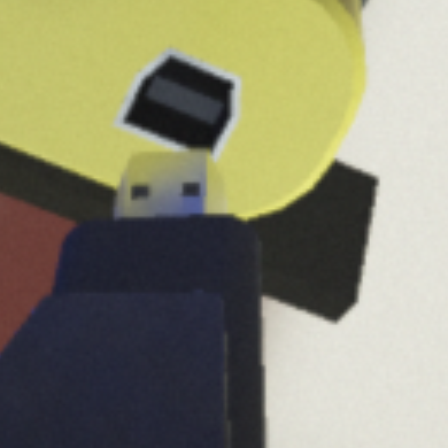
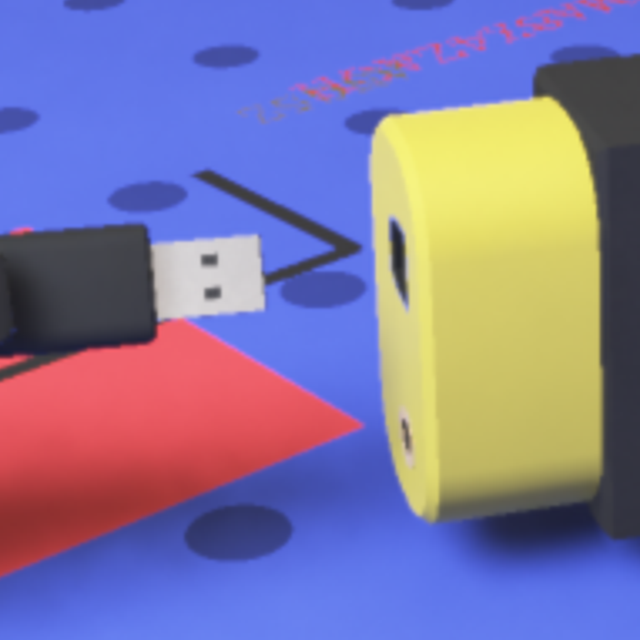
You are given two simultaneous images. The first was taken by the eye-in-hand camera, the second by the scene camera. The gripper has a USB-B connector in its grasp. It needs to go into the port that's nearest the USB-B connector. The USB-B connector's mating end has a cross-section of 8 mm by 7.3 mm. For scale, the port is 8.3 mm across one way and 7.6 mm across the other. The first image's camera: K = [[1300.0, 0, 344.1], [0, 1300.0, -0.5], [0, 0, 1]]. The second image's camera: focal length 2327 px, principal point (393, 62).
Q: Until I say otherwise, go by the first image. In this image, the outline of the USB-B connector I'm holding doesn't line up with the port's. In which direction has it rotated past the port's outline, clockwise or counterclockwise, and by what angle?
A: Counterclockwise, 27°.

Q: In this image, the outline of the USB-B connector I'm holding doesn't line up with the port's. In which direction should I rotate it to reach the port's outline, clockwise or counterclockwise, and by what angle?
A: Clockwise, 27°.

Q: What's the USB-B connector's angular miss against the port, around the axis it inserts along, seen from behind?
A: 27 degrees counterclockwise

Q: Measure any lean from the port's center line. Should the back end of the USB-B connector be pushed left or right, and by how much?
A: Left, 2°

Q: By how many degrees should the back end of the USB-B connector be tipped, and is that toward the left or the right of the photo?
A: 2°, toward the left.

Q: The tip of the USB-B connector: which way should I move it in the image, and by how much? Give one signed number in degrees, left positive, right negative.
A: -2°
